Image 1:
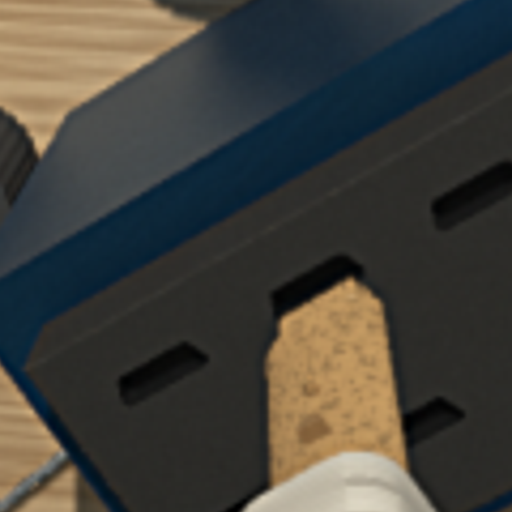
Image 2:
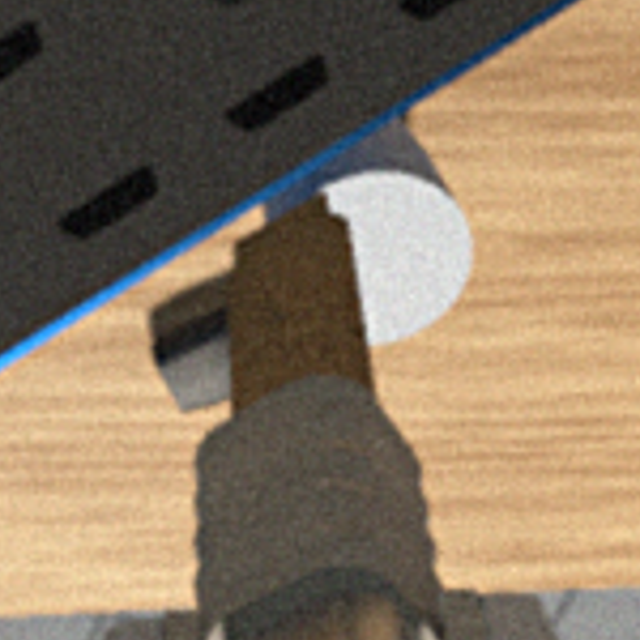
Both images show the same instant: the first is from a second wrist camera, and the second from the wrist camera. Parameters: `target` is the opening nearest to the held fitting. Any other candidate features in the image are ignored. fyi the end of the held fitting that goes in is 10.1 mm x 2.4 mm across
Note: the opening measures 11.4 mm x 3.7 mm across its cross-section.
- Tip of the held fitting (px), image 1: (322, 307)
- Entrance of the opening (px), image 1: (314, 285)
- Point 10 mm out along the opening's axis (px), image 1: (307, 327)
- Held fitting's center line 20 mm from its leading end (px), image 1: (332, 419)
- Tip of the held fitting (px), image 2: (285, 225)
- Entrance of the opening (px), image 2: (279, 96)
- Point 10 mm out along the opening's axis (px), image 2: (295, 145)
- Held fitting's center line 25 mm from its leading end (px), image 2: (299, 376)
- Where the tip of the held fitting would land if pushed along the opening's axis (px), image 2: (261, 142)
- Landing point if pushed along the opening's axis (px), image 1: (331, 242)

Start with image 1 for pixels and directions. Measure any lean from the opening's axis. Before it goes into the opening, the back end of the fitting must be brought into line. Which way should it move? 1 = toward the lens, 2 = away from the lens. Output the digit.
1

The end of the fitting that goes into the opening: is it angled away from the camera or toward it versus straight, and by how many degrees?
Toward the camera, 2°

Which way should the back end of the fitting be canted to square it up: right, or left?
It should be canted left.

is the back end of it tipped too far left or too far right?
right

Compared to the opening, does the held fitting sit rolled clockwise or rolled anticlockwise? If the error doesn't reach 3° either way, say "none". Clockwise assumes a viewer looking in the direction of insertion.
none

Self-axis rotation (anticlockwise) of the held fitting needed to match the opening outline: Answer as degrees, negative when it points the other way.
1

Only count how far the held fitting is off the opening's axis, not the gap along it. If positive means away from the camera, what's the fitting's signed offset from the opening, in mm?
-5.2 mm

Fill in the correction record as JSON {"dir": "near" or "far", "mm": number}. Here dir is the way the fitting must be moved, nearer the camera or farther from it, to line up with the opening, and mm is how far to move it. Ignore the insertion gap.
{"dir": "far", "mm": 5.2}

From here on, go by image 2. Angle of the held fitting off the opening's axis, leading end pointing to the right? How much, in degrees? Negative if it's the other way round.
5

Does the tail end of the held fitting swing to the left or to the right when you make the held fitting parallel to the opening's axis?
Right
